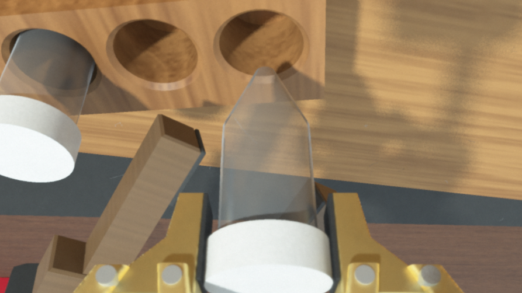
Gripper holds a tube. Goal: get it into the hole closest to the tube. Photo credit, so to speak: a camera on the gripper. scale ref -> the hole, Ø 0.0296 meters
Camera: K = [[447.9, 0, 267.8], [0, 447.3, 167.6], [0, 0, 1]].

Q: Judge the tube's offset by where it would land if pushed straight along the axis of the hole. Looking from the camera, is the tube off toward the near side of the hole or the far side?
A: Near side

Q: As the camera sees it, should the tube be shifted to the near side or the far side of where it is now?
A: the far side

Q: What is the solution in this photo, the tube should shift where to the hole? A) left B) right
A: A

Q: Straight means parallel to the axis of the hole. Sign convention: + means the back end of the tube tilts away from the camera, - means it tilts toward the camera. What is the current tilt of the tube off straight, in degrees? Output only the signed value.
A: +2

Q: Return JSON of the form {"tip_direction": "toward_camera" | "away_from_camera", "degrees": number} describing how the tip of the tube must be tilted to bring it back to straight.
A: {"tip_direction": "away_from_camera", "degrees": 2}

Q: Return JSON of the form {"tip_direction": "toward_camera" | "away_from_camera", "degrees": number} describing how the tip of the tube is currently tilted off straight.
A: {"tip_direction": "toward_camera", "degrees": 2}
